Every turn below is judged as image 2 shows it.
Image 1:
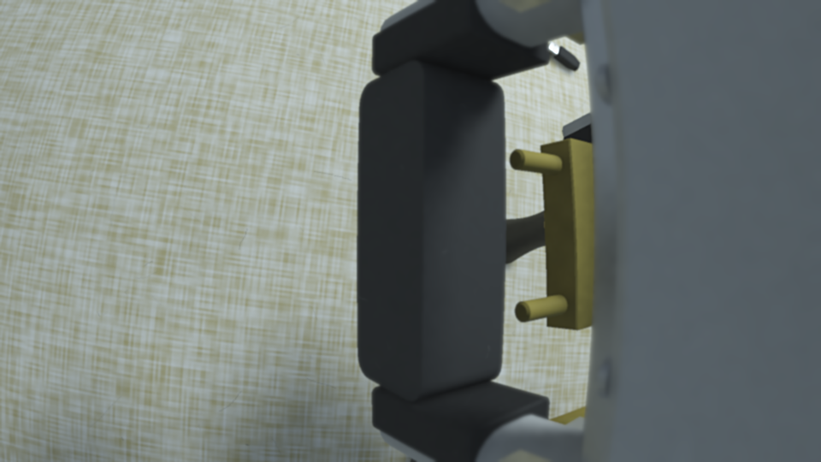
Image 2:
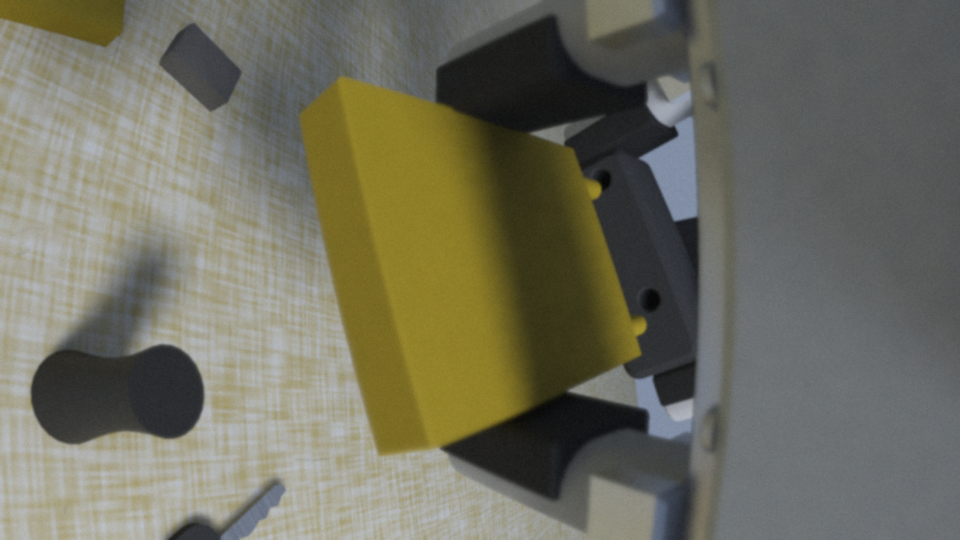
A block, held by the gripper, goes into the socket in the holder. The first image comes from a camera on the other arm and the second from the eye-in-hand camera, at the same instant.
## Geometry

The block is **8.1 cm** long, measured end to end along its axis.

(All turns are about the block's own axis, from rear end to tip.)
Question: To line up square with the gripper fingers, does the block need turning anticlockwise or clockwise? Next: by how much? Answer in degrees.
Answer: Clockwise, 19 degrees

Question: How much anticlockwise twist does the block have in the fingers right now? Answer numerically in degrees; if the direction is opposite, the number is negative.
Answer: 19
